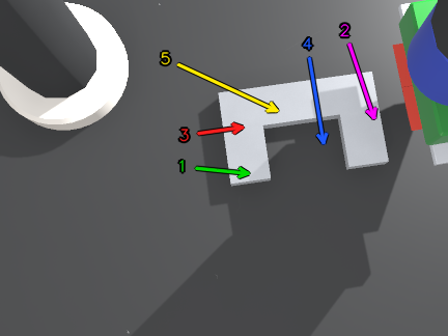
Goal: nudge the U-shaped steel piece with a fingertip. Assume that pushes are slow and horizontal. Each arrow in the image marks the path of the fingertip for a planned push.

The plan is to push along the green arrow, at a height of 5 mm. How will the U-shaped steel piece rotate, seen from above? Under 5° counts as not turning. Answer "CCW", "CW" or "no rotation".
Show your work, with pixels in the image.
The push goes from (196, 168) to (247, 173).
In the image, it goes mostly right.
The center of mass is at (300, 121).
The push's line passes below the center of mass.
Pushing right, below the center of mass, turns it counterclockwise.
Answer: CCW
